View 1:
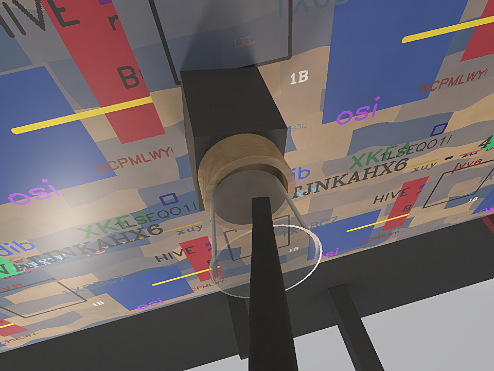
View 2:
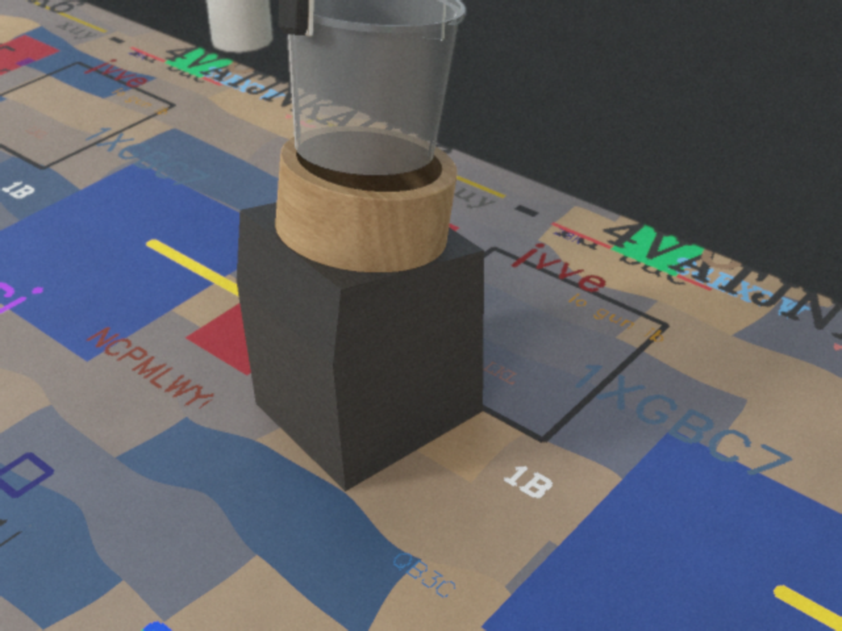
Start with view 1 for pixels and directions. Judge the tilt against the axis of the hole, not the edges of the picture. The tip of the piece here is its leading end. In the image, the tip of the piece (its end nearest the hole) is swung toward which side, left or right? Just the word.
right
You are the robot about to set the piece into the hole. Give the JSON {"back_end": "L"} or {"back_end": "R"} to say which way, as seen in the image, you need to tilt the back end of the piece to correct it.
{"back_end": "R"}
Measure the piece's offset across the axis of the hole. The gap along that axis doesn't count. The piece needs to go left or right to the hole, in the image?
Right
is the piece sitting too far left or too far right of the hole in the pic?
too far left
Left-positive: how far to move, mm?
-2.8 mm
